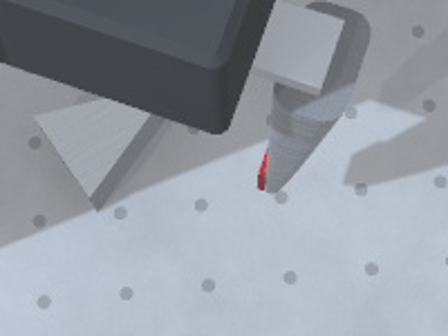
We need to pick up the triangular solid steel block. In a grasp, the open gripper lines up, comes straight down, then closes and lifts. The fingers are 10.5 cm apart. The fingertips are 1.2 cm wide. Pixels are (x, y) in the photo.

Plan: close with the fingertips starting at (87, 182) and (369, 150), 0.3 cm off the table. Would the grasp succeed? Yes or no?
No
